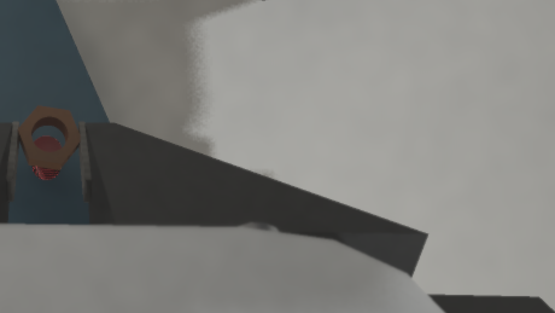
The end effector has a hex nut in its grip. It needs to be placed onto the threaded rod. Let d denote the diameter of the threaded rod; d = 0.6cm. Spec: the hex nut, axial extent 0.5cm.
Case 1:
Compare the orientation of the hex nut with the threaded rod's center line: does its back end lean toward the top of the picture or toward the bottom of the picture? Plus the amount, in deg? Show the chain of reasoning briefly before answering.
Leading end at (48, 142)
10 mm back along its center line: (51, 125)
If it were straight, that would be at (47, 125)
The difference has a component of 0.1 px toward the bottom of the picture
At about 5.9 px/mm, that's 0.1 / 5.9 = 0.0 mm
Its back end leans asin(0.0 / 10) = 0° that way
Answer: 0°
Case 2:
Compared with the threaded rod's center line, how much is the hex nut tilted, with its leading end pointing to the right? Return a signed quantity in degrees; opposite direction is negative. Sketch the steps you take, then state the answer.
Leading end at (48, 142)
10 mm back along its center line: (51, 125)
If it were straight, that would be at (47, 125)
The difference has a component of 3.7 px to the right
At about 6.17 px/mm, that's 3.7 / 6.17 = 0.6 mm
Its back end leans asin(0.6 / 10) = 3° that way, so its leading end points to the left
Answer: -3
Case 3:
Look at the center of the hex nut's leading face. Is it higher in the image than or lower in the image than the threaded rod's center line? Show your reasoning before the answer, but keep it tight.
Leading end at (48, 142), threaded rod at (46, 150)
Gap along the axis ≈ 2.0 mm
Pushed straight on, it lands at (48, 145)
Its miss has a component of 5.7 px toward the top of the picture
Scale that way ≈ 5.31 px/mm
Offset = 5.7 / 5.31 = 1.1 mm
Answer: Higher
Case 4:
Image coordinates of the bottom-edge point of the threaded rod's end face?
(46, 166)
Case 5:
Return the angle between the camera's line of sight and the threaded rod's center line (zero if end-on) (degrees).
15
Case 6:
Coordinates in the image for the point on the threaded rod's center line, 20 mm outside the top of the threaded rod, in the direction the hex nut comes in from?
(45, 116)
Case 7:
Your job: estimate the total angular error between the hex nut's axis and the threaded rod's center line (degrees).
3
